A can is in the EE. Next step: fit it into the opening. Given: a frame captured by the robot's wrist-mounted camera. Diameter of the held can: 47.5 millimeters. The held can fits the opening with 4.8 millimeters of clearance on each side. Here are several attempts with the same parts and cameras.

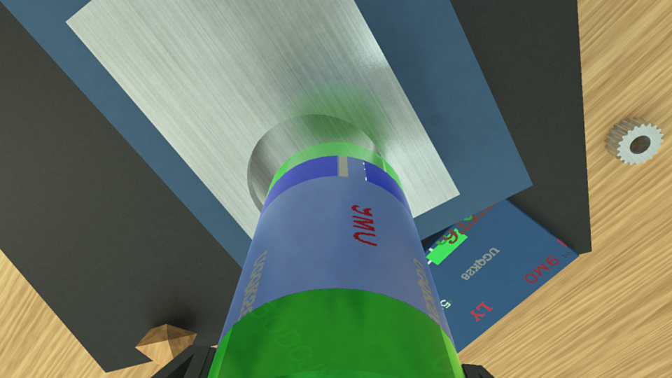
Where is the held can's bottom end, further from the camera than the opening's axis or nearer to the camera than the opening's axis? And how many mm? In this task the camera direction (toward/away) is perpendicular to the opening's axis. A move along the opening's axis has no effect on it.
4 mm nearer

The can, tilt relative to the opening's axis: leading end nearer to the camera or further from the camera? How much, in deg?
0.1 degrees nearer

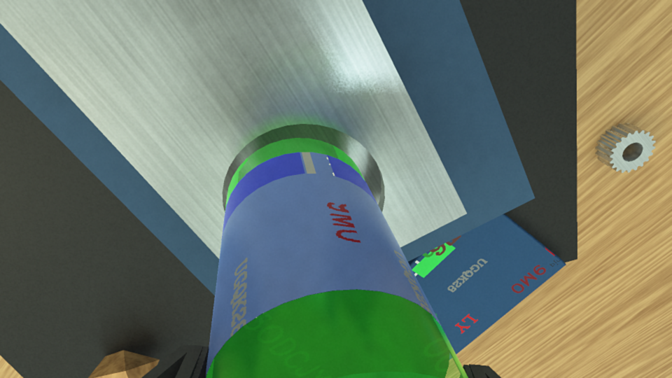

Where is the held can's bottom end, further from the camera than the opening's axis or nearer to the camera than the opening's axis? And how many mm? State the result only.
2 mm nearer

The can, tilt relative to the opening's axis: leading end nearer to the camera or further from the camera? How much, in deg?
0.8 degrees nearer
